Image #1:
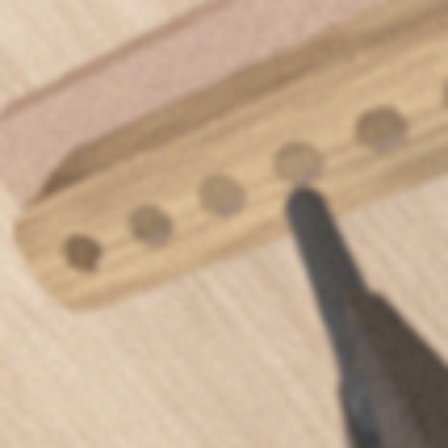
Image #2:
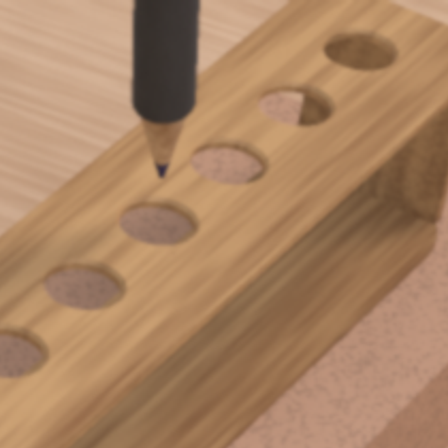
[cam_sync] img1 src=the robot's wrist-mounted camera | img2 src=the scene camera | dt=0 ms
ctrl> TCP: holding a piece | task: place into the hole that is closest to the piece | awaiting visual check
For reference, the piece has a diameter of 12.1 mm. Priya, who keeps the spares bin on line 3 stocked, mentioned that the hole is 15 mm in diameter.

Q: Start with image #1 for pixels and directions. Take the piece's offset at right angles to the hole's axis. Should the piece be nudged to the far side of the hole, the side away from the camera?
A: No
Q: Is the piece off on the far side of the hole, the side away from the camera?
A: Yes
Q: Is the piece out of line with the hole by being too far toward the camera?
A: No
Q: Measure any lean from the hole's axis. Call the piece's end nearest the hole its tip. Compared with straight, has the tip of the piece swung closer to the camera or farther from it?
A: farther
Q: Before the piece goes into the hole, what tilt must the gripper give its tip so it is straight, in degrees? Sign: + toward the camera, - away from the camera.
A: +12.2°
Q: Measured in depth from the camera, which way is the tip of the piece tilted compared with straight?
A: Away from the camera
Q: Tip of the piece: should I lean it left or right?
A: Right.
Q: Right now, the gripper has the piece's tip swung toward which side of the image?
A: Left
